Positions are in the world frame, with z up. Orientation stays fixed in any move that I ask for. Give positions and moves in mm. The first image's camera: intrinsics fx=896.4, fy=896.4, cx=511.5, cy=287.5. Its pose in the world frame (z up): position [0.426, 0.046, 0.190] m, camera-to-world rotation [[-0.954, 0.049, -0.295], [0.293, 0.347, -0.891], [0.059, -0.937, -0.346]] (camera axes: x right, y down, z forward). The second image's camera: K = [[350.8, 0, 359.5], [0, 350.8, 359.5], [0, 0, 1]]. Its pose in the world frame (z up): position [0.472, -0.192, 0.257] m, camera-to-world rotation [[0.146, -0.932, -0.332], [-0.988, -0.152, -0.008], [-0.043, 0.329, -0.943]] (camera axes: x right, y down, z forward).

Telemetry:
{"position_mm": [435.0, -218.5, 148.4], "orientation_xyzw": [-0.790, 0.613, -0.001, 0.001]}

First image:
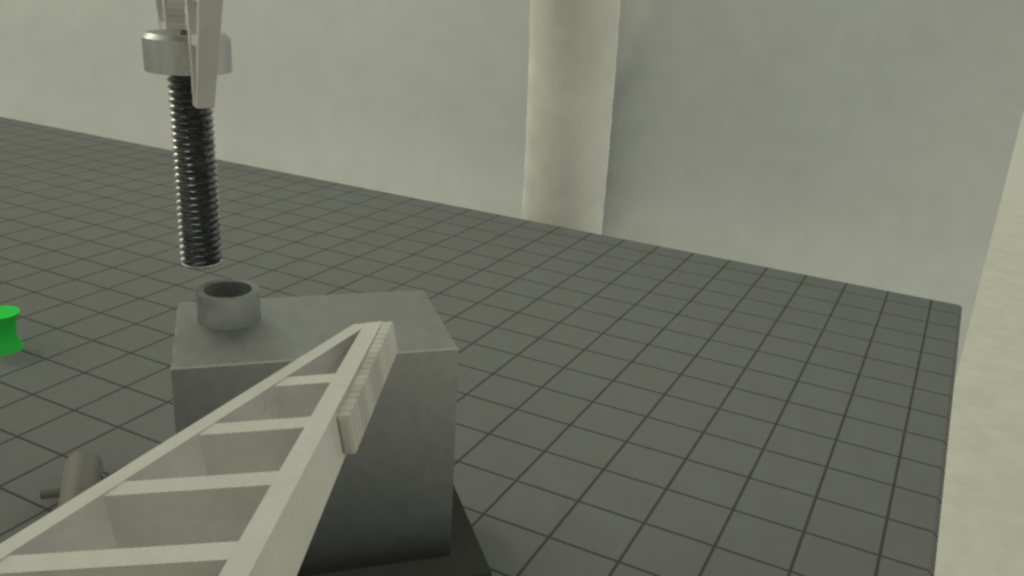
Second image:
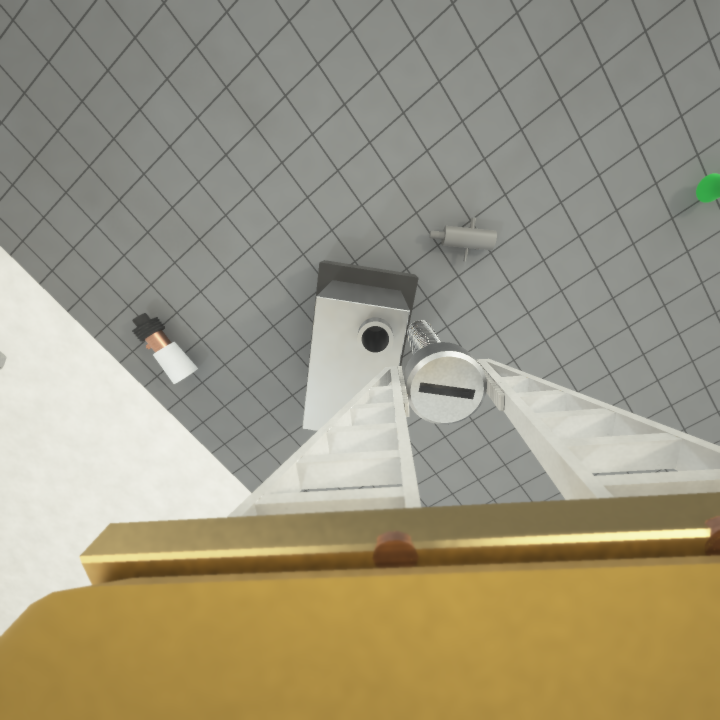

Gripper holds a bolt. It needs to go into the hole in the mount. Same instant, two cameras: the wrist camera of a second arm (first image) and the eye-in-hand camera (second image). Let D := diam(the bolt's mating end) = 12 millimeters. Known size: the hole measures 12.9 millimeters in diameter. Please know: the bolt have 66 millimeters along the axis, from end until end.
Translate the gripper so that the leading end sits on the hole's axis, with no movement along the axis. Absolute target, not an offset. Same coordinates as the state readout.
[428.0, -199.1, 148.4]
